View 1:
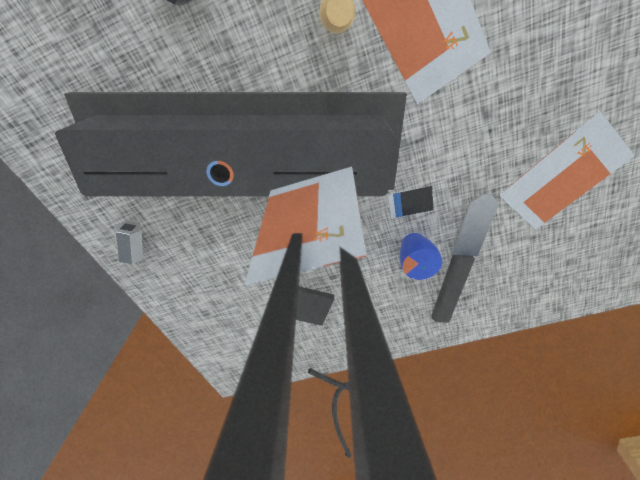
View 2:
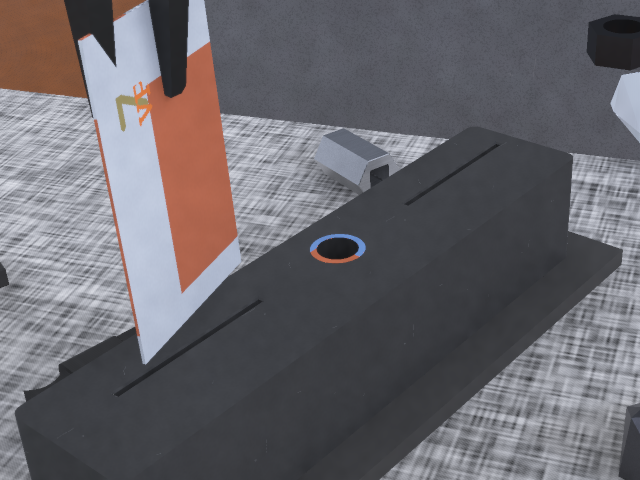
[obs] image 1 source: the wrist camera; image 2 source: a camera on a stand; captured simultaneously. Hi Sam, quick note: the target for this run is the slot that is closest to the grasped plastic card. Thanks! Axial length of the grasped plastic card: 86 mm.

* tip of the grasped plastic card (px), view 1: [310, 179]
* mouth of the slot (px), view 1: [314, 173]
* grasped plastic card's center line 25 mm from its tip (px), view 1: [308, 199]
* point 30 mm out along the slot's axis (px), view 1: [314, 193]
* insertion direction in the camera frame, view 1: [0.00, -0.55, 0.84]
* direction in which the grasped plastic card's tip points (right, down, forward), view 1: [0.01, -0.59, 0.80]
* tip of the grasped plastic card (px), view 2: [195, 309]
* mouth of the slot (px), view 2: [192, 343]
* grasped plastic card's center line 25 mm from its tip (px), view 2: [182, 229]
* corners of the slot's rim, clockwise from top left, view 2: [114, 391], [257, 298], [261, 300], [119, 394]
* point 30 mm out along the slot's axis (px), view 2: [179, 251]
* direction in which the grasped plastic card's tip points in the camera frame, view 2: [0.09, 0.88, 0.47]
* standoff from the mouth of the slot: 10 mm
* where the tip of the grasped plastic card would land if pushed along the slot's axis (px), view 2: [199, 339]
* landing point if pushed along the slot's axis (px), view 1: [310, 173]

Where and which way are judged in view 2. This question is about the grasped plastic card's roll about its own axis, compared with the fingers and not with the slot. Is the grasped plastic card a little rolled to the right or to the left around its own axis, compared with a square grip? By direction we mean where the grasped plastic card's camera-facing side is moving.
right

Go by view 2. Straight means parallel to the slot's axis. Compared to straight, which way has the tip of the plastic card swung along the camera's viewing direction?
Toward the camera

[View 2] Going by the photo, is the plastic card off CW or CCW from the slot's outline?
It's off 18° CCW.

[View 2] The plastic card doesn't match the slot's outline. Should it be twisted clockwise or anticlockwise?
clockwise

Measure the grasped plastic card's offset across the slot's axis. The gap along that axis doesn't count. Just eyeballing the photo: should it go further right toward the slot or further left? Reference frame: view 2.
It should go further left.

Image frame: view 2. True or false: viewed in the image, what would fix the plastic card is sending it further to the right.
False

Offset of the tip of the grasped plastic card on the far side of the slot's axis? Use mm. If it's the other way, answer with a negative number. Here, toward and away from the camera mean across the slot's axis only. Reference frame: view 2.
1

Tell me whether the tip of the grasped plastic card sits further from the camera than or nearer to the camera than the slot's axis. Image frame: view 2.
further

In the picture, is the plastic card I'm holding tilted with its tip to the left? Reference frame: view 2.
No

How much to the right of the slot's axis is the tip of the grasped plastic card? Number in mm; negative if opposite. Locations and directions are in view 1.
-3
